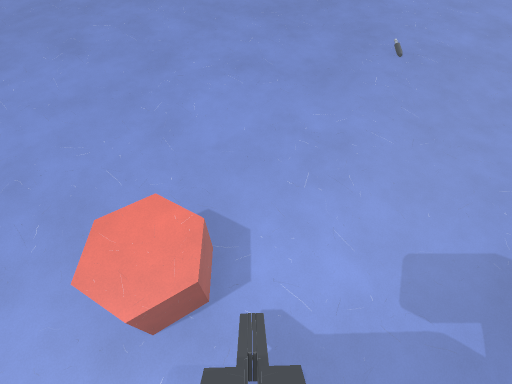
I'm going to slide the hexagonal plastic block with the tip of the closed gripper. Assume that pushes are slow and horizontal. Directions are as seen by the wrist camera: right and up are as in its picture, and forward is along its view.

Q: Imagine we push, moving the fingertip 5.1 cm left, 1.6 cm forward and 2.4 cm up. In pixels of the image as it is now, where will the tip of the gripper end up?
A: [169, 272]

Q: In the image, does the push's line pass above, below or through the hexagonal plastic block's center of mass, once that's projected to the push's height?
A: Through it

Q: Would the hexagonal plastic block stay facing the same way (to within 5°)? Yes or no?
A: Yes

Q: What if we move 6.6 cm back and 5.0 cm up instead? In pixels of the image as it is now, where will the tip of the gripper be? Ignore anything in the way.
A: [248, 268]

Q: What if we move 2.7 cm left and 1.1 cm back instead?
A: [198, 335]

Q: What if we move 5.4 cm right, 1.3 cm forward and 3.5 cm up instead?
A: [342, 254]

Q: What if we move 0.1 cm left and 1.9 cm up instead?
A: [250, 289]

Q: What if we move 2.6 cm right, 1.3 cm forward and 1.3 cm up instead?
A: [294, 291]
